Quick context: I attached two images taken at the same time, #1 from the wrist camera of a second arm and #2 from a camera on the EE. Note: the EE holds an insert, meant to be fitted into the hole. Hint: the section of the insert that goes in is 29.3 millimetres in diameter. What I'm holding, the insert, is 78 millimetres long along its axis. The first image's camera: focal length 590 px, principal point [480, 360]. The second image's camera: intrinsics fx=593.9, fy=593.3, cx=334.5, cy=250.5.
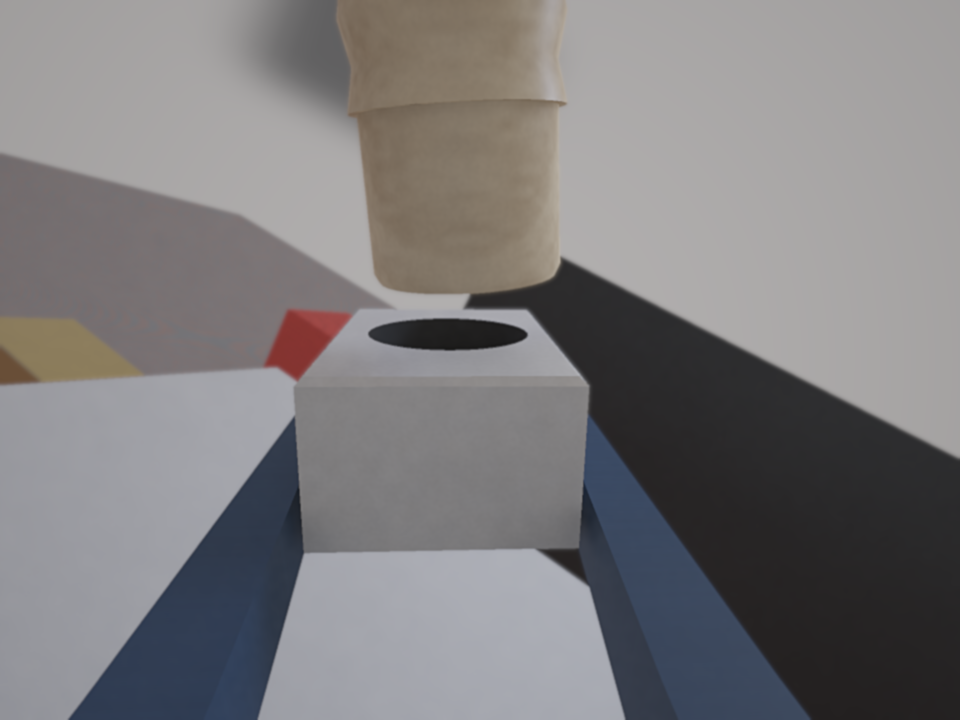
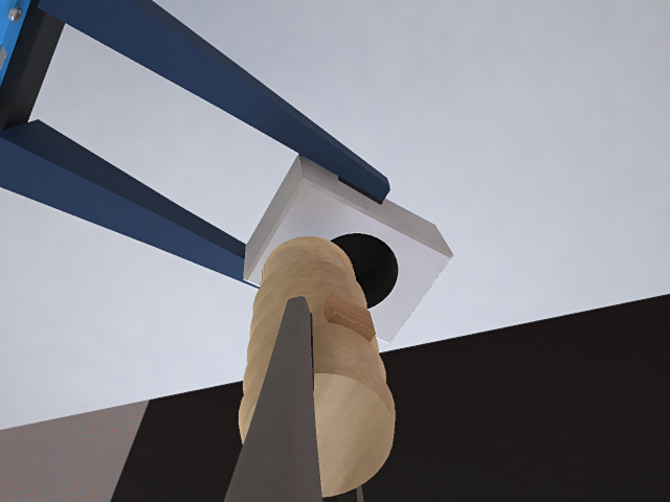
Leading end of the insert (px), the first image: [467, 275]
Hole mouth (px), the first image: [448, 332]
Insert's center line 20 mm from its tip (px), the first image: [459, 141]
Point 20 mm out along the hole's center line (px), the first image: [448, 226]
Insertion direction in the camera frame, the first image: [-0.02, 0.97, 0.25]
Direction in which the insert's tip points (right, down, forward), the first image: [0.05, 0.94, 0.32]
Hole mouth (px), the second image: [353, 273]
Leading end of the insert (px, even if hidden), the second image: [307, 278]
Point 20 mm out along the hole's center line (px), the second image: [362, 304]
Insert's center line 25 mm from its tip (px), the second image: [310, 314]
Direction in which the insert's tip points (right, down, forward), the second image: [-0.07, -0.36, 0.93]
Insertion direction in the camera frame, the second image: [-0.10, -0.45, 0.89]
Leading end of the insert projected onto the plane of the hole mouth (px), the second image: [305, 259]
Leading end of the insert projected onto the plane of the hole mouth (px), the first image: [466, 353]
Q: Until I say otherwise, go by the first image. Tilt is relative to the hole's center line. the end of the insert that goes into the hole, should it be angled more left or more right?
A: left
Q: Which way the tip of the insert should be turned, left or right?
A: It should be turned to the left.
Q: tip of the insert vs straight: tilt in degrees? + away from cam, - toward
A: +4°
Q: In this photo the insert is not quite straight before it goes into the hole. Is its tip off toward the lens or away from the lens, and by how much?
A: Away from the lens, 4°
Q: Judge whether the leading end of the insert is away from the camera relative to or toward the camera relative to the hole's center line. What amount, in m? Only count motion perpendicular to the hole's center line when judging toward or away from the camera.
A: 0.017 m toward
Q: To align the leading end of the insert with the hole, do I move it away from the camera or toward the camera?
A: Away
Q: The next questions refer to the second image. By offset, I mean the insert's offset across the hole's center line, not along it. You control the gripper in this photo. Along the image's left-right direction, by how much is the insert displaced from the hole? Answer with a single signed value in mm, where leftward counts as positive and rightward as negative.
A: +15 mm
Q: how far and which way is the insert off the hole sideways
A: 15 mm left
